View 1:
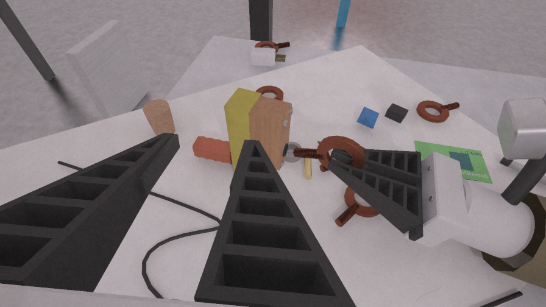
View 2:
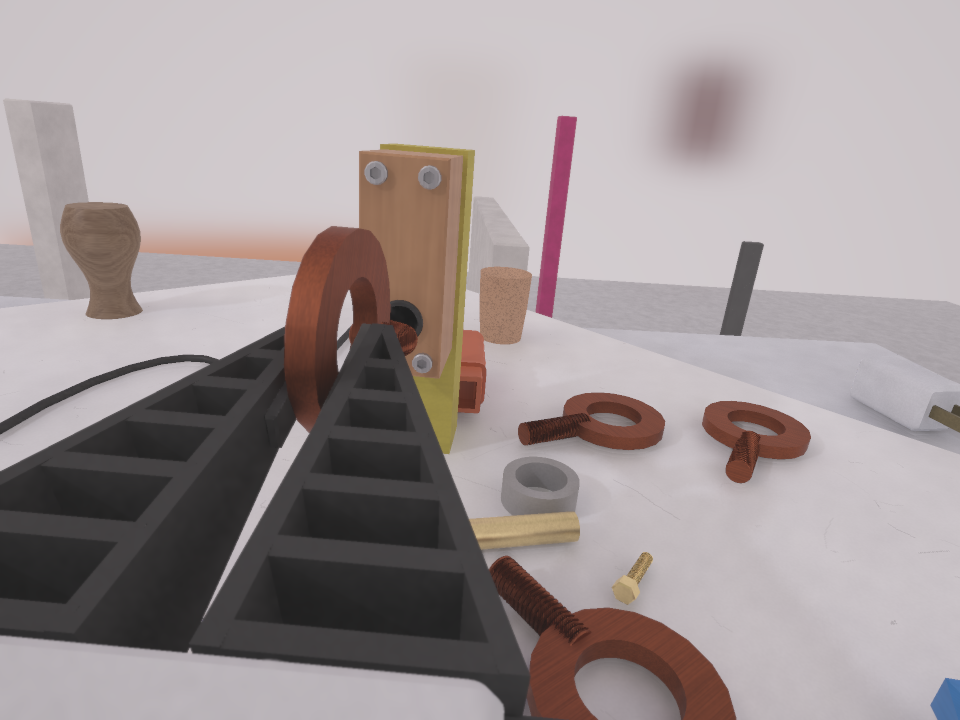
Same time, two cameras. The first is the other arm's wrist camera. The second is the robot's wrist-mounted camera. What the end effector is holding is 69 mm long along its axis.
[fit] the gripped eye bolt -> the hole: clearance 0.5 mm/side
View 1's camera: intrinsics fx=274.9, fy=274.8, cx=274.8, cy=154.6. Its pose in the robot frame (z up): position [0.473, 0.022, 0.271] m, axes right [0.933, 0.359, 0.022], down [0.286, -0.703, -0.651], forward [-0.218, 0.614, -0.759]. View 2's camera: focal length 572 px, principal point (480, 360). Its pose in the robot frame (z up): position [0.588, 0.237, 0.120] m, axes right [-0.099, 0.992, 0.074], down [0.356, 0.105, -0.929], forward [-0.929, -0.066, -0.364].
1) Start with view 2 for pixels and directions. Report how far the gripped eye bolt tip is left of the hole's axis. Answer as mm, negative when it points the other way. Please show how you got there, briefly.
Tip at (402, 340), hole at (399, 323)
Gap along the axis ≈ 8.9 mm
Pushed straight in, it lands at (408, 330)
Its miss has a component of 8.0 px right
Scale that way ≈ 3.17 px/mm
Offset = 8.0 / 3.17 = 2.5 mm
Answer: -2.5
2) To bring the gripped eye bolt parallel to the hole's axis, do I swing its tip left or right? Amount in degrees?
left, 2°
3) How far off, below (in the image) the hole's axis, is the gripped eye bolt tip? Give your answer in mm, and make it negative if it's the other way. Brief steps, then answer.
Tip at (402, 340), hole at (399, 323)
Gap along the axis ≈ 8.9 mm
Pushed straight in, it lands at (408, 330)
Its miss has a component of 7.4 px down in the image
Scale that way ≈ 3.07 px/mm
Offset = 7.4 / 3.07 = 2.4 mm
Answer: 2.4
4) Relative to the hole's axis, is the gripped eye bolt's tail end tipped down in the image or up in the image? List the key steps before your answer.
Tip at (402, 340)
50 mm back along its center line: (340, 332)
If it were straight, that would be at (352, 415)
The difference has a component of 77.2 px up in the image
At about 4.35 px/mm, that's 77.2 / 4.35 = 17.7 mm
Its tail end leans asin(17.7 / 50) = 21° that way, so its tip points down in the image
Answer: up
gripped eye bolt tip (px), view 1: (295, 152)
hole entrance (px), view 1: (286, 150)
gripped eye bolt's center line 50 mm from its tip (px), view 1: (343, 156)
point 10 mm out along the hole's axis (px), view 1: (295, 152)
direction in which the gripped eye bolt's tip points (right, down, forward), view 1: [-0.86, -0.08, 0.51]
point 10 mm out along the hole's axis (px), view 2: (392, 333)
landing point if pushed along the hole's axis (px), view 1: (286, 149)
